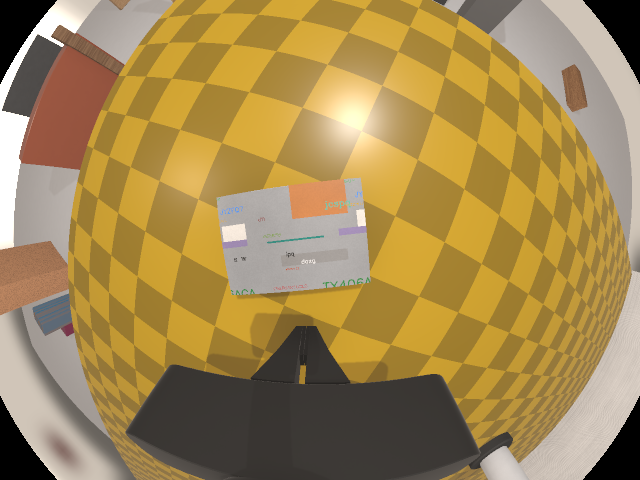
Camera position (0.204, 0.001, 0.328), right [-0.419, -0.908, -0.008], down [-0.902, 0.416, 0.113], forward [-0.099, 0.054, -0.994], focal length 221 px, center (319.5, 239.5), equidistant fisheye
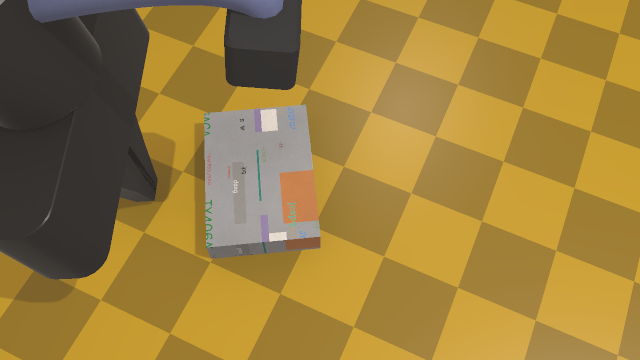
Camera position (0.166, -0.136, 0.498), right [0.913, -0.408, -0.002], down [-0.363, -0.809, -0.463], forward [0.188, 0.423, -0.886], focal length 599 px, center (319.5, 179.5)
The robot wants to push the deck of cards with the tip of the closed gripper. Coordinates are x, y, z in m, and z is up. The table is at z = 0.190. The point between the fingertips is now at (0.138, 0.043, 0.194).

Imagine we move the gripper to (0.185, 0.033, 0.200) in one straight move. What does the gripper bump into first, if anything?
The deck of cards

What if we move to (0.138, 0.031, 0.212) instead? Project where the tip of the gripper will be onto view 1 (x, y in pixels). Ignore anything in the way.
(322, 338)

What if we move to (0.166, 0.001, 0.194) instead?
(346, 271)
